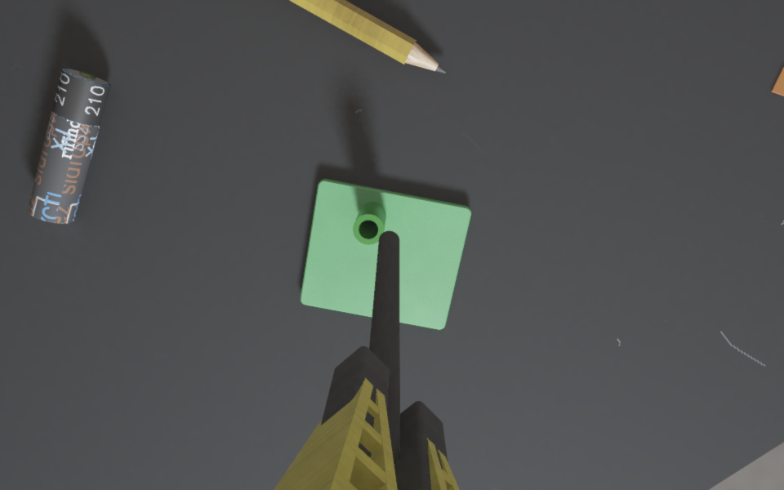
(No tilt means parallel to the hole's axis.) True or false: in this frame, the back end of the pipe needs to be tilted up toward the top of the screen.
True
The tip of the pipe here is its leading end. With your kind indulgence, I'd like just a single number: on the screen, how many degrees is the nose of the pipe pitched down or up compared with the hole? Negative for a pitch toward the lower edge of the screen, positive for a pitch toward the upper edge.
+9°
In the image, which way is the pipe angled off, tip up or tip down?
Tip up
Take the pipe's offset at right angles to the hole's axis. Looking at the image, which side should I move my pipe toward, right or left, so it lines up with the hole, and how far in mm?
Left, 8.9 mm
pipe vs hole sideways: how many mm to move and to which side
8.9 mm, left
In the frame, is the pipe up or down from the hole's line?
It's up from the line in the frame.
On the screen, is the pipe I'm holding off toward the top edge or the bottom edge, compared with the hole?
top
